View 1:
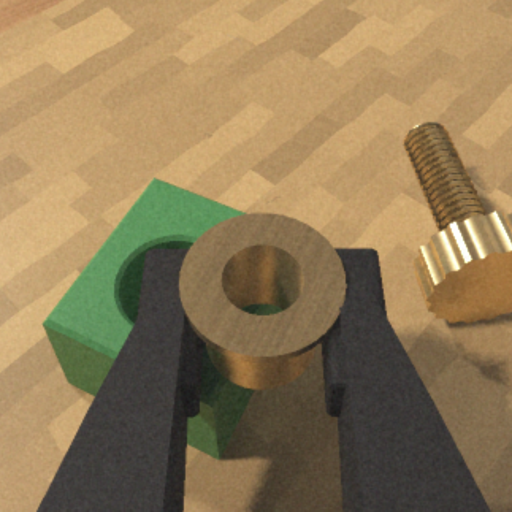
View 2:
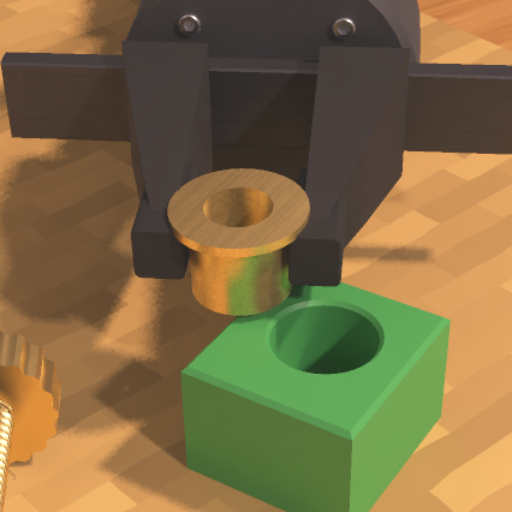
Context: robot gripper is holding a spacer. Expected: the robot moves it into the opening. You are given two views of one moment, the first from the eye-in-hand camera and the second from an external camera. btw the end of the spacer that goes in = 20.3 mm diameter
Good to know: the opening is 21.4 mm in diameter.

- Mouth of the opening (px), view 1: [173, 283]
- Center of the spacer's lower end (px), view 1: [261, 335]
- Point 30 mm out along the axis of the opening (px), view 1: [156, 185]
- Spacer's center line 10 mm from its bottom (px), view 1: [261, 306]
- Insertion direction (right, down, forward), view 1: [0.00, 0.70, 0.71]
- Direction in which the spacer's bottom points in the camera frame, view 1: [-0.01, 0.72, 0.70]
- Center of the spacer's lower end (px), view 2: [242, 284]
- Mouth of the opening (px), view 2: [324, 335]
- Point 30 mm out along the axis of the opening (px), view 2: [327, 205]
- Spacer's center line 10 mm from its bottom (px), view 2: [240, 243]
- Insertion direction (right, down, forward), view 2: [0.04, 0.77, 0.63]
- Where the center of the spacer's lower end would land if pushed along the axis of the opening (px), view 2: [242, 292]
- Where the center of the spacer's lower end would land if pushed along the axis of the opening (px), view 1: [261, 341]
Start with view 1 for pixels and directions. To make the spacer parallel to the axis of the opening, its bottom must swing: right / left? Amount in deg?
1 deg right
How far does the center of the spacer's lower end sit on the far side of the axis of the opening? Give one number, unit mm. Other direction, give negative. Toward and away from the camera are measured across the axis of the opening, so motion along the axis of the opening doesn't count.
-15
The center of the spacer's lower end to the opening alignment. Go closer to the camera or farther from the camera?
Farther
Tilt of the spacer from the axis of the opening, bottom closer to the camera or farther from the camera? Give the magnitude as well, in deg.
1 deg closer
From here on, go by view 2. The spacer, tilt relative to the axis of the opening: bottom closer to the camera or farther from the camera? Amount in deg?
1 deg farther
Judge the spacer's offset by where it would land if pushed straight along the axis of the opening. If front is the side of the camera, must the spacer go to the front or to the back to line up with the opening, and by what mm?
To the front, 14 mm.
